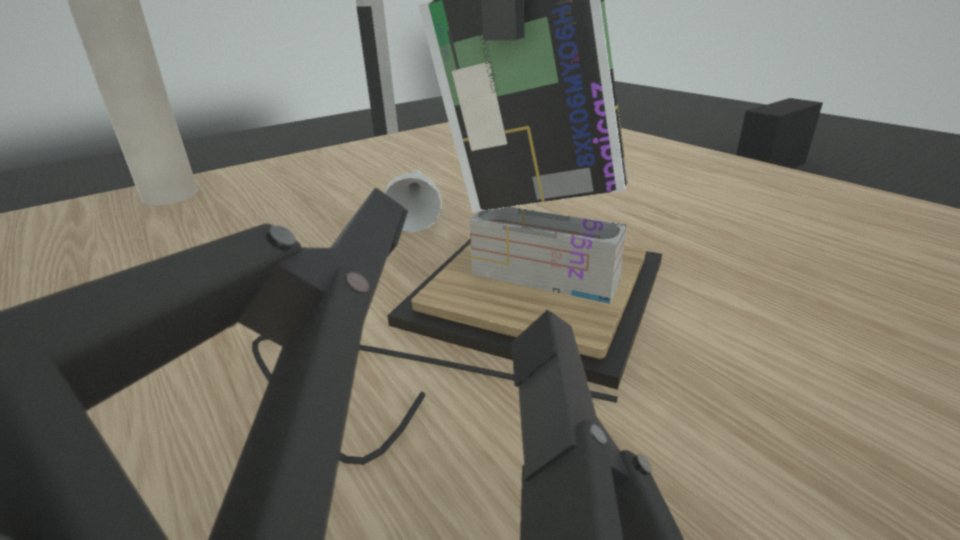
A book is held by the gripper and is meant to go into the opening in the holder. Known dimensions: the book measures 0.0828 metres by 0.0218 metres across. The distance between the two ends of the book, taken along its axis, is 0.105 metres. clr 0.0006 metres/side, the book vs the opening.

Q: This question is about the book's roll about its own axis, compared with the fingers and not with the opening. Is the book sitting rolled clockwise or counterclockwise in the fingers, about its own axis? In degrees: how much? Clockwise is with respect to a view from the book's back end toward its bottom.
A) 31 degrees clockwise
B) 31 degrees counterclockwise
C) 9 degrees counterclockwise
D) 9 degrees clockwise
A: C
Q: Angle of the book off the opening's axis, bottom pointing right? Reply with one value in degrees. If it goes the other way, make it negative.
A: 13
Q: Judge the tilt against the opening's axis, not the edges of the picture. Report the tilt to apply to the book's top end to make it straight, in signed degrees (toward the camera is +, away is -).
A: +5°
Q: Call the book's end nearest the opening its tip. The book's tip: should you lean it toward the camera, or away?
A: away
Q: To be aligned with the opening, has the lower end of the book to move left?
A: Yes
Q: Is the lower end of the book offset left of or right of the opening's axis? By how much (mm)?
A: Right, 0.9 mm
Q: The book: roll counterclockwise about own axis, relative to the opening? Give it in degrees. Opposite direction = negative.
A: 9
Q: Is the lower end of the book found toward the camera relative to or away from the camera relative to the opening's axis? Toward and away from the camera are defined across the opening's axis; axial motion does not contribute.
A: Toward
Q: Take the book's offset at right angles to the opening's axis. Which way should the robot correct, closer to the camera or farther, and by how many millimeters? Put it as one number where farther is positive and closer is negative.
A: +12.0 mm
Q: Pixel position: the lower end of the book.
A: [548, 195]
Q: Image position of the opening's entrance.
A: [546, 221]
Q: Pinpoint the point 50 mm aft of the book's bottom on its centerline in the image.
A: [530, 101]
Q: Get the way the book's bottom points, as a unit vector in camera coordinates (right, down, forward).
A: [0.24, 0.89, 0.39]
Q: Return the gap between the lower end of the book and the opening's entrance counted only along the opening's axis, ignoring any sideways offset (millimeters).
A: 20.6 mm
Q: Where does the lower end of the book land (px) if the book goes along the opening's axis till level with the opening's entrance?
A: [547, 230]
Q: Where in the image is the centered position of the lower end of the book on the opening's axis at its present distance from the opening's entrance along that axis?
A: [547, 187]
